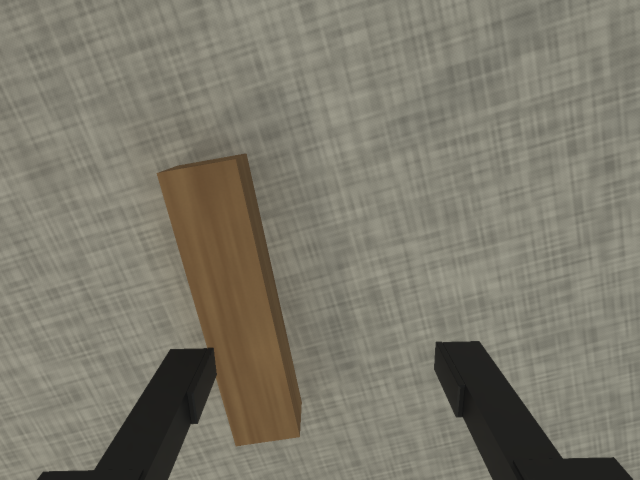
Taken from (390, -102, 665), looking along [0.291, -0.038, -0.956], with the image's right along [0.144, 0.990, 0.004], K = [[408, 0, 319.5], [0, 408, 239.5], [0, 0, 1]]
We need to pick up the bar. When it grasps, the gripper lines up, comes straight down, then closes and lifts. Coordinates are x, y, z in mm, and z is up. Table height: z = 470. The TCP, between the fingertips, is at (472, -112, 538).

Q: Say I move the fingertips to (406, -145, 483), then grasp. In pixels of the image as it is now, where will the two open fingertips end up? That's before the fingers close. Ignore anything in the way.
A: (139, 168) and (315, 163)

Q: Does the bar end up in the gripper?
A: Yes.

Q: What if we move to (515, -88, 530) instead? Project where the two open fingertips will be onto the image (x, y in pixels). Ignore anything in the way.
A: (300, 432) and (493, 428)

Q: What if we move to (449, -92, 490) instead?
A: (272, 248) and (444, 243)

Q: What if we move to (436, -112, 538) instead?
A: (191, 267) and (427, 260)

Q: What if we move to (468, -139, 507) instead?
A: (169, 318) and (350, 314)
